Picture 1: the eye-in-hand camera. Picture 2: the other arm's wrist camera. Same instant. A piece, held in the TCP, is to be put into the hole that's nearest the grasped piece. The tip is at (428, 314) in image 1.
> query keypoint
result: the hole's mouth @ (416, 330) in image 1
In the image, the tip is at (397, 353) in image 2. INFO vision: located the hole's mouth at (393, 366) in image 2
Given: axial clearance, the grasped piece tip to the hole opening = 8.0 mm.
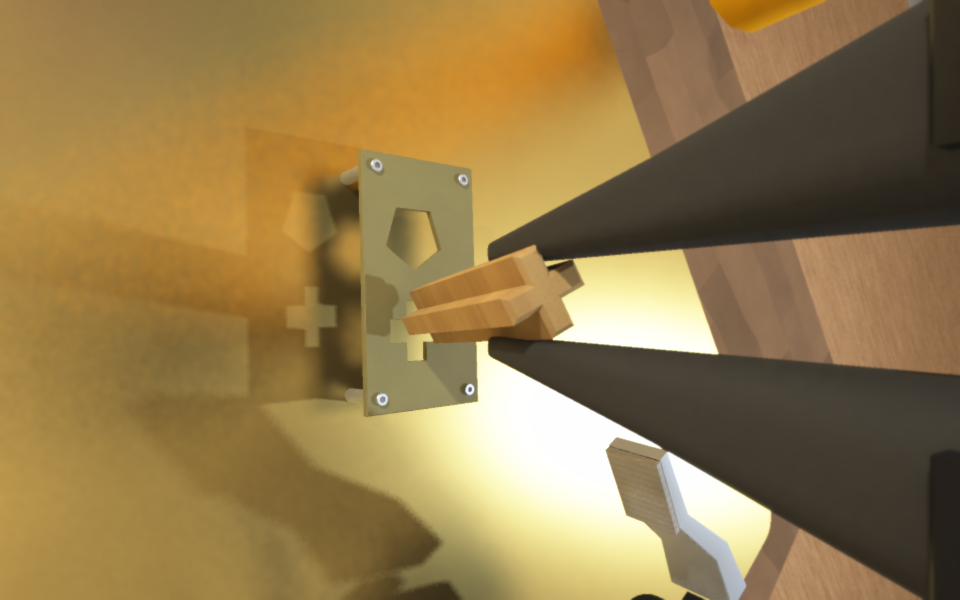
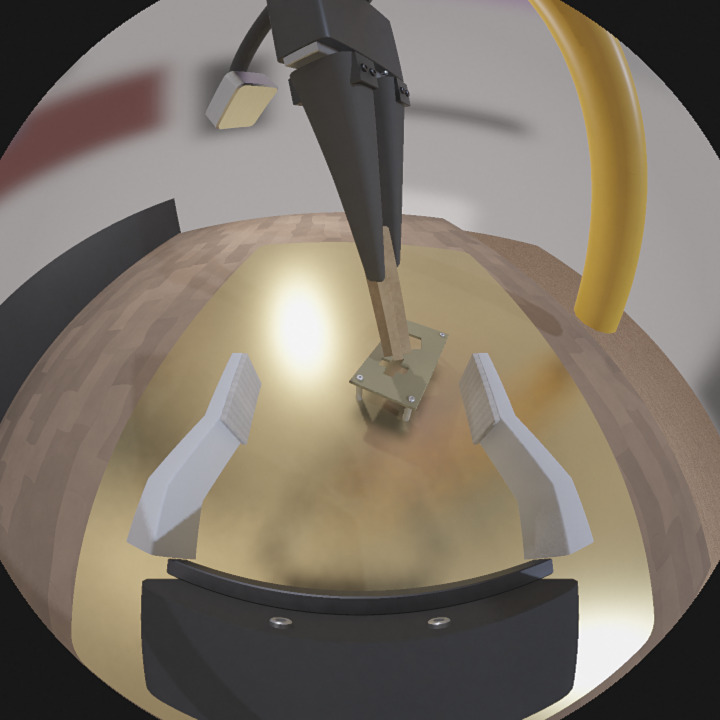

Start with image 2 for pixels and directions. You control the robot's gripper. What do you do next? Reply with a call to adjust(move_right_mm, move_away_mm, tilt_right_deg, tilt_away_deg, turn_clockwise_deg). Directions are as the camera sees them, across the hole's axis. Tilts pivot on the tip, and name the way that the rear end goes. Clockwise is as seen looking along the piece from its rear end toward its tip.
adjust(-1.6, -5.5, 17, -7, 26)
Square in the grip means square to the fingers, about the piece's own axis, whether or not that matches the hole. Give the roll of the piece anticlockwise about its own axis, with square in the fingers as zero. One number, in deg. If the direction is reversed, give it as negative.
26.5
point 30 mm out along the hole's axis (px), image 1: (467, 329)
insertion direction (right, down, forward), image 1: [-0.64, 0.05, 0.77]
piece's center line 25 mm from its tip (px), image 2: (392, 323)
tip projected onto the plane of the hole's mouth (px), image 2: (396, 361)
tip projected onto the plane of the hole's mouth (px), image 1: (416, 314)
